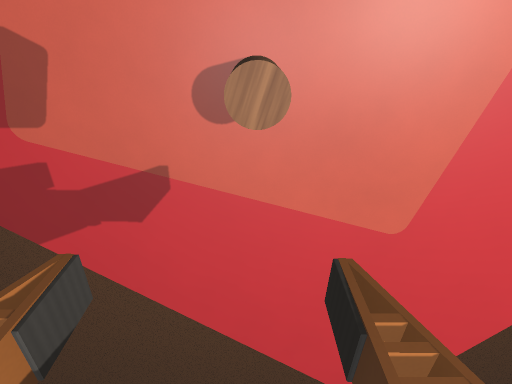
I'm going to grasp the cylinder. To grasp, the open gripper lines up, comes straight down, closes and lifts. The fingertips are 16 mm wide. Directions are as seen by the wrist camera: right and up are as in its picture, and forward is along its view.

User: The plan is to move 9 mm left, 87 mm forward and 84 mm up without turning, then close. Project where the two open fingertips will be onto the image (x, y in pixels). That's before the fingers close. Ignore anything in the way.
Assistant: (161, 81) and (275, 85)

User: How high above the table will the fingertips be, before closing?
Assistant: 13 mm

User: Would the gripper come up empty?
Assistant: Yes

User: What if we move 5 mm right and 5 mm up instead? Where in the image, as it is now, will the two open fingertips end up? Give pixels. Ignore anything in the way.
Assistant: (107, 257) and (348, 261)

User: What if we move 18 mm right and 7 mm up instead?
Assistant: (156, 248) and (396, 252)

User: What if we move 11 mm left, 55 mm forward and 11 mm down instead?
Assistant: (133, 264) and (273, 266)

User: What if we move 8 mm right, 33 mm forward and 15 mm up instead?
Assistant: (159, 210) and (326, 213)

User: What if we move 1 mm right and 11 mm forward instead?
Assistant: (112, 265) and (322, 268)

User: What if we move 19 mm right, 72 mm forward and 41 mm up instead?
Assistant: (205, 155) and (329, 158)

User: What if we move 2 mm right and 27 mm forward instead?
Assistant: (136, 254) and (313, 257)

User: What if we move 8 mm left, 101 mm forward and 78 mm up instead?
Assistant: (169, 100) and (273, 103)
